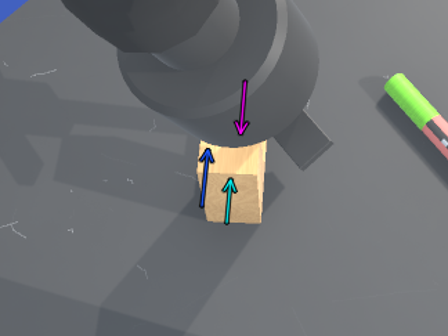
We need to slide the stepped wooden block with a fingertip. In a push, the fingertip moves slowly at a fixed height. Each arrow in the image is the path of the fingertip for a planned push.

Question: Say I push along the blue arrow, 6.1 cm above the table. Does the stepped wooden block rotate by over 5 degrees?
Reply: Yes
